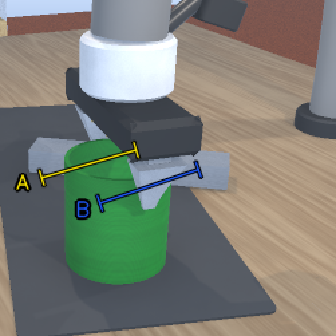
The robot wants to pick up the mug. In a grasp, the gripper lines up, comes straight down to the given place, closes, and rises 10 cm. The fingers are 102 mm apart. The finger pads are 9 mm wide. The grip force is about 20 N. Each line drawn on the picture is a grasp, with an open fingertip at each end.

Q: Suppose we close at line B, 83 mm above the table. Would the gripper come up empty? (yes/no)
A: yes
